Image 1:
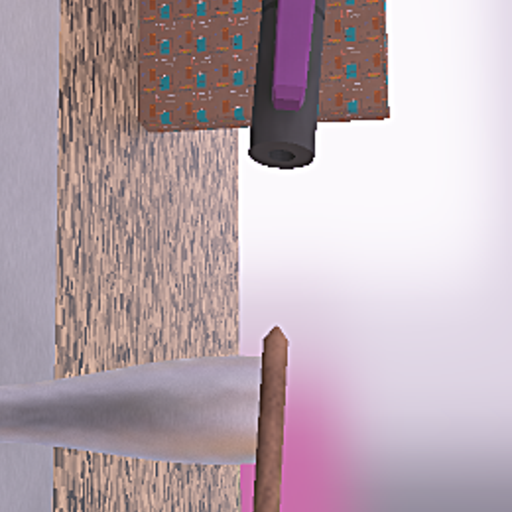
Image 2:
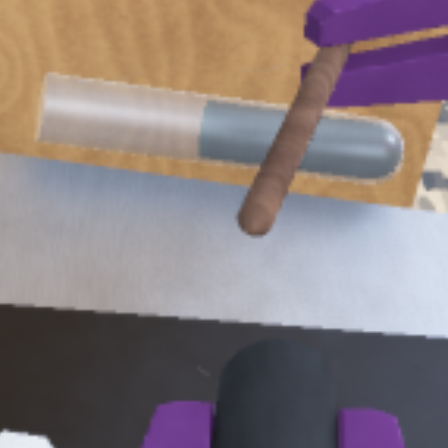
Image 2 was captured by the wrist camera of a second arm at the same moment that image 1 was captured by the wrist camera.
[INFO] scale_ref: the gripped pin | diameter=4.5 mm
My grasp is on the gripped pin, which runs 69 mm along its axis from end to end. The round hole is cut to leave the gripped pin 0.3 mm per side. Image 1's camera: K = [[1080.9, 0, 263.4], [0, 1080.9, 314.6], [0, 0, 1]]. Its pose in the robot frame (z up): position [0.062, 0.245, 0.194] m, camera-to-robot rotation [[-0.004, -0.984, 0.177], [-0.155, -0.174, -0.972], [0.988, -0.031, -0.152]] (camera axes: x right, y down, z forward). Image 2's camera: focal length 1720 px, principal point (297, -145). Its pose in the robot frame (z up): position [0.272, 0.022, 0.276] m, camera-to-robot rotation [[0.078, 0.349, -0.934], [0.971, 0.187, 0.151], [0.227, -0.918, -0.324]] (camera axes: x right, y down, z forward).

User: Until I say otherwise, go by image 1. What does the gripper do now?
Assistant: Swing the gripped pin's back end 10° away from the viewer, pivoting on its tip. Move the gripped pin 2 mm to the left and 4 mm toward the viewer. Then guide it straight in.
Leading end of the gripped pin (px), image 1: (276, 327)
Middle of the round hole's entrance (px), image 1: (281, 155)
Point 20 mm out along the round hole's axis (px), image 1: (272, 259)
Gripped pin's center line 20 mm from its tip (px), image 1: (270, 432)
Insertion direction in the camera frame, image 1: [0.08, -0.96, 0.27]
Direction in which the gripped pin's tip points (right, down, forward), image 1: [0.06, -0.90, 0.44]
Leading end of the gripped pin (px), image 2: (249, 230)
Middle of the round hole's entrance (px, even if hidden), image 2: (277, 391)
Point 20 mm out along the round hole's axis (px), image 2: (281, 292)
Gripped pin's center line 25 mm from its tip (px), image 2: (291, 142)
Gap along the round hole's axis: 31 mm
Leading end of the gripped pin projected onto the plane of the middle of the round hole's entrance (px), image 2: (237, 374)
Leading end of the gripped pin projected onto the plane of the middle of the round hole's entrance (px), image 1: (289, 165)

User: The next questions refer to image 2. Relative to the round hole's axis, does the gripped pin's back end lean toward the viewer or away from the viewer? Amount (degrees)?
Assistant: 1° toward
